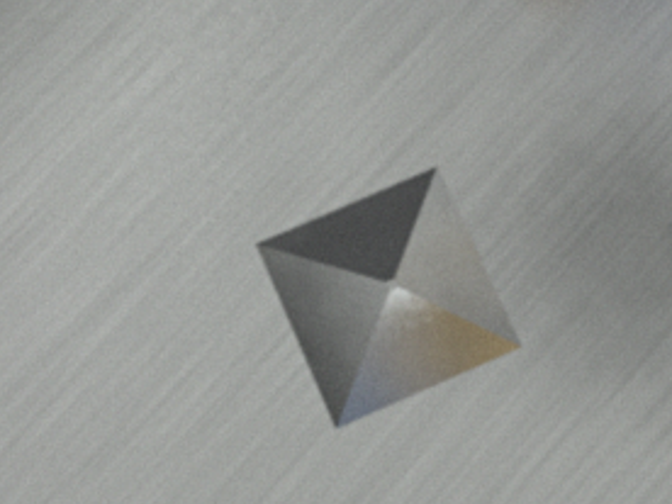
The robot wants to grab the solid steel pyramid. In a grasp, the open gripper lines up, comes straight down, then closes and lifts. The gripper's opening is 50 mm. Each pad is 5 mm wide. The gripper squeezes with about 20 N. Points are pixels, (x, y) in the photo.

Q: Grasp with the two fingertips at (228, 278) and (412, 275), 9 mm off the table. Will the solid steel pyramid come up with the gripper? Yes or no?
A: No
